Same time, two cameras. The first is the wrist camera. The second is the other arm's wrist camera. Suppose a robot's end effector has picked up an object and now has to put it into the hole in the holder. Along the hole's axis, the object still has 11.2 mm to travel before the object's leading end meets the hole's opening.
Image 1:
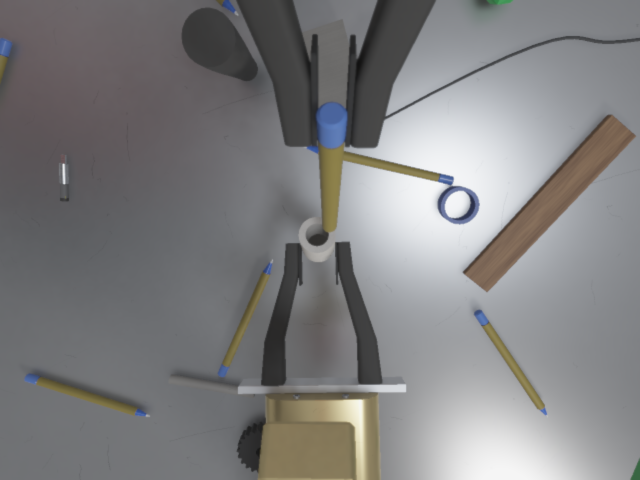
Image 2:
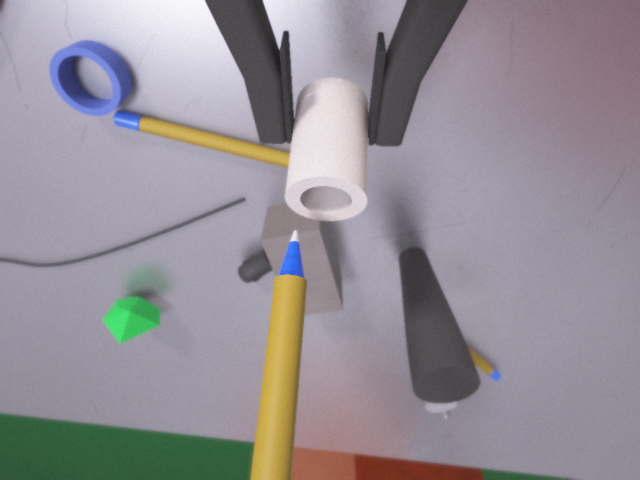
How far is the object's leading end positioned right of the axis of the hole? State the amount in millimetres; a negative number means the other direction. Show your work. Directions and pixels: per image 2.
Leading end at (295, 231), hole at (325, 200)
Gap along the axis ≈ 11.2 mm
Pushed straight in, it lands at (299, 198)
Its miss has a component of 26.9 px left
Scale that way ≈ 3.28 px/mm
Offset = 26.9 / 3.28 = 8.2 mm
Answer: -8.2
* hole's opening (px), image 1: (317, 234)
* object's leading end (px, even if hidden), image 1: (329, 231)
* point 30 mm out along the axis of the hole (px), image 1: (316, 223)
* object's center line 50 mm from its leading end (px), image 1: (329, 208)
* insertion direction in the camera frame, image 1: [0.02, 0.21, 0.98]
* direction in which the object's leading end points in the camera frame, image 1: [0.02, 0.22, 0.98]
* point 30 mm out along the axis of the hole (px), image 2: (319, 294)
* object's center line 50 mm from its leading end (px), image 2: (277, 417)
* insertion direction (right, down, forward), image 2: [0.06, -0.89, 0.44]
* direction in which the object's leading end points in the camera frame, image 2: [0.06, -0.90, 0.44]
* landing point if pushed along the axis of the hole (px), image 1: (329, 235)
